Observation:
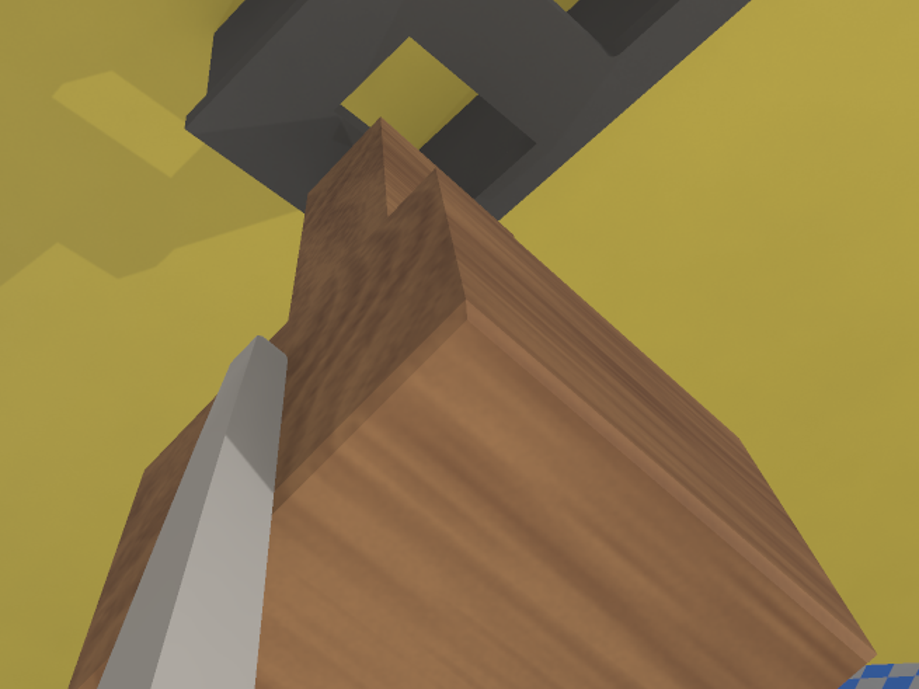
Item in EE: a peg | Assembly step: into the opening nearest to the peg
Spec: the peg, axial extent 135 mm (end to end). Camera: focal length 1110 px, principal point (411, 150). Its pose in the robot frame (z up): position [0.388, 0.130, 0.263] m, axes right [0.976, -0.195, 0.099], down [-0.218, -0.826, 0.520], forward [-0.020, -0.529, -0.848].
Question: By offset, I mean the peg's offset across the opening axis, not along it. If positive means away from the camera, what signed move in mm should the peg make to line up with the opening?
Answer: -12.8 mm
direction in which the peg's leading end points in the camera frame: [-0.04, -0.26, 0.96]
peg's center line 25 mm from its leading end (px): (417, 257)
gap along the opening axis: 10.8 mm
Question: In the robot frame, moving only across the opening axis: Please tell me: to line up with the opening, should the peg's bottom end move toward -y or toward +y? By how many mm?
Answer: 12.6 mm +y
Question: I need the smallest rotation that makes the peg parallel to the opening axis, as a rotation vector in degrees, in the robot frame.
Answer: [17, 0, 0]
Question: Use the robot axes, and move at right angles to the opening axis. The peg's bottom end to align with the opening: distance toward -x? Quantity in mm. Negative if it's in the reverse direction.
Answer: -9.1
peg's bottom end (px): (411, 214)
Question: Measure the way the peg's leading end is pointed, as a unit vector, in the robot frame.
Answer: [0.00, -0.29, -0.96]
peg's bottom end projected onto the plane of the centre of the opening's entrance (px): (406, 185)
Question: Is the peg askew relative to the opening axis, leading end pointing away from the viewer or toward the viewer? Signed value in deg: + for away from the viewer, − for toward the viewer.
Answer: +17
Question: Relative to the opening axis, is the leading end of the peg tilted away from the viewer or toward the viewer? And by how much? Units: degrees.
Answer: 17° away
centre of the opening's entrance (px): (437, 127)
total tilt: 17°
